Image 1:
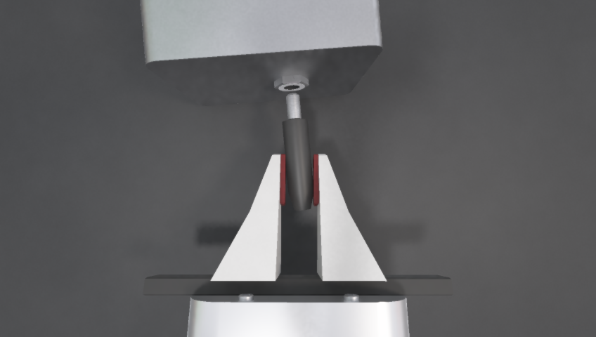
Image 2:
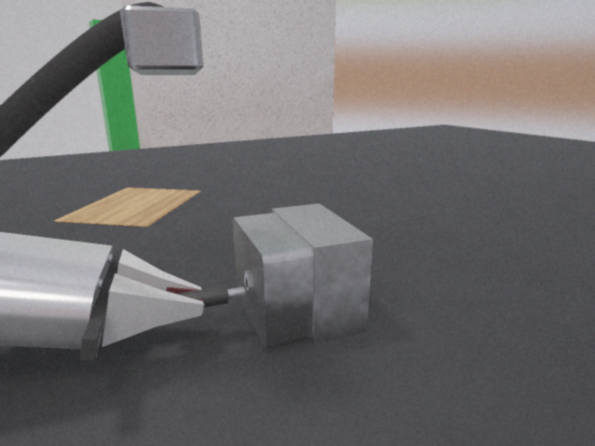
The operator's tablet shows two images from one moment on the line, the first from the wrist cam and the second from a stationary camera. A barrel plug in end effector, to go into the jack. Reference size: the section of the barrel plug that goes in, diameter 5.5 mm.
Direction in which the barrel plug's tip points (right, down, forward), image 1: [-0.09, -1.00, 0.00]

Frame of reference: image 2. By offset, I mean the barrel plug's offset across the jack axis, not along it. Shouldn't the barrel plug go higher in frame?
Yes

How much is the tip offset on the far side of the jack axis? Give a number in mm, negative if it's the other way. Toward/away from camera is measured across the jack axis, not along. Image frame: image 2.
2.4

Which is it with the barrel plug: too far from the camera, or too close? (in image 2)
Too far from the camera, 2.4 mm.
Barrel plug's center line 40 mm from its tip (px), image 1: (301, 192)
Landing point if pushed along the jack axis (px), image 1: (292, 91)
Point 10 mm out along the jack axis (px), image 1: (294, 113)
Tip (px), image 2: (245, 291)
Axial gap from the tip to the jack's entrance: 1.3 mm
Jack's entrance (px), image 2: (246, 282)
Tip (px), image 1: (292, 94)
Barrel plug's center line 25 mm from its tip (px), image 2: (202, 298)
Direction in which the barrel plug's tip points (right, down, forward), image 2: [0.93, -0.13, 0.35]
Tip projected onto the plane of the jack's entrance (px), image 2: (247, 290)
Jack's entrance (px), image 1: (291, 87)
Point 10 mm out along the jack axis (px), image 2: (229, 285)

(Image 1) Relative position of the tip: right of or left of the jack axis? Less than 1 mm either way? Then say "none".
none
